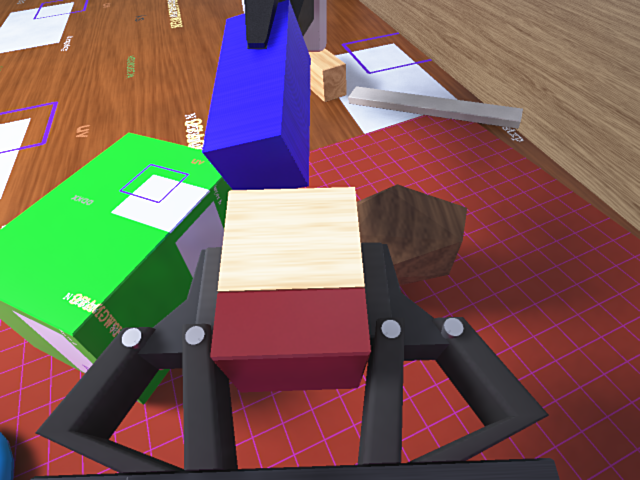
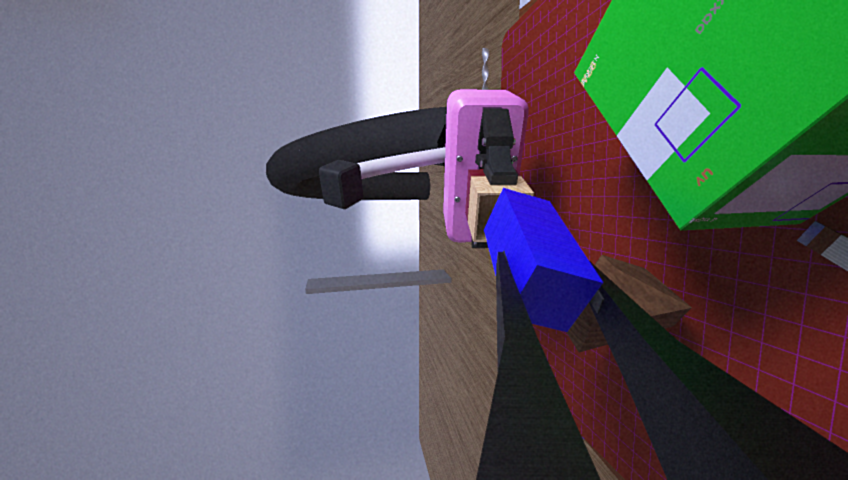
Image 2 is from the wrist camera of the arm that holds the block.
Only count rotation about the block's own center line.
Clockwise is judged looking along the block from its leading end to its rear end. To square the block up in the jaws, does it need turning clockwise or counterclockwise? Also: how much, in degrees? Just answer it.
clockwise, 16.6°
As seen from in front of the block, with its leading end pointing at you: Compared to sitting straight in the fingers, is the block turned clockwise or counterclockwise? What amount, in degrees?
counterclockwise, 16.6°
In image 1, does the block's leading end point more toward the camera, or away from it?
toward
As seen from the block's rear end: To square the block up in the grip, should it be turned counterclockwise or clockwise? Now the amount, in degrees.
counterclockwise, 16.6°
